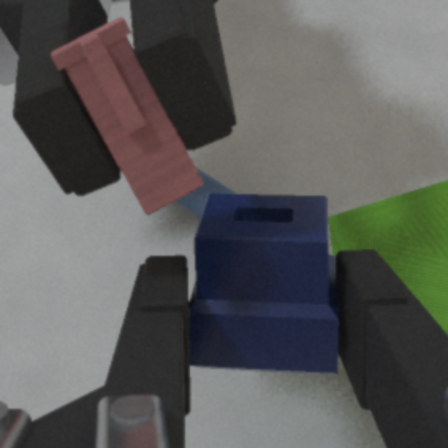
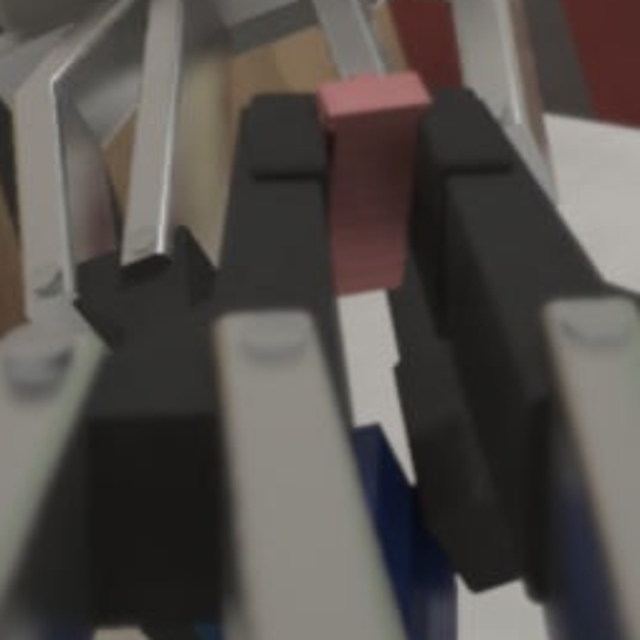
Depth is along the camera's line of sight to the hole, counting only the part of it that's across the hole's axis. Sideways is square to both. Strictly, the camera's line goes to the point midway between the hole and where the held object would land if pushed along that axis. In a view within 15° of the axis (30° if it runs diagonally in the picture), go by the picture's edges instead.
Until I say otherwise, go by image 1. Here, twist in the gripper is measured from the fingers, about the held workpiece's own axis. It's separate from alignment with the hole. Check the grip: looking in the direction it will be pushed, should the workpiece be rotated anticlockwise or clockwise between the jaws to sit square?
It should be rotated clockwise between the jaws.

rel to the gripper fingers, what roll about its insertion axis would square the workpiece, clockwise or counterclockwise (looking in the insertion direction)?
clockwise

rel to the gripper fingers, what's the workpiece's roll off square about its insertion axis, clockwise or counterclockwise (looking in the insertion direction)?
counterclockwise

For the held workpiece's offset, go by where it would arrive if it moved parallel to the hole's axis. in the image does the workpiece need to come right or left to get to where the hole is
right

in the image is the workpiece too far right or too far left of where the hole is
too far left

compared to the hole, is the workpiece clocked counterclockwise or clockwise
counterclockwise

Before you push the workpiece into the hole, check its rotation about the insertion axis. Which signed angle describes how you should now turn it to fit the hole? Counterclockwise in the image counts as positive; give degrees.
-21°

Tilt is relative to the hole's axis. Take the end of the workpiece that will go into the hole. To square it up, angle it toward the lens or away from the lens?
Away from the lens

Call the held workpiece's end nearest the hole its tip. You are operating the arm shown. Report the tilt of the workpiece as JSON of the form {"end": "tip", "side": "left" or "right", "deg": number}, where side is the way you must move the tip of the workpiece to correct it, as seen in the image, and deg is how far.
{"end": "tip", "side": "left", "deg": 24}

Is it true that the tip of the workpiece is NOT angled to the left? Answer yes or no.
yes

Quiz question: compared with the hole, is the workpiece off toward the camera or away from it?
Toward it

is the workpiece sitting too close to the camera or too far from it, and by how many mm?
too close to the camera, 15.4 mm

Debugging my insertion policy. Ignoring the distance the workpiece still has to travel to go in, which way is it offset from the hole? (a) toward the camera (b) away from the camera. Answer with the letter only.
a
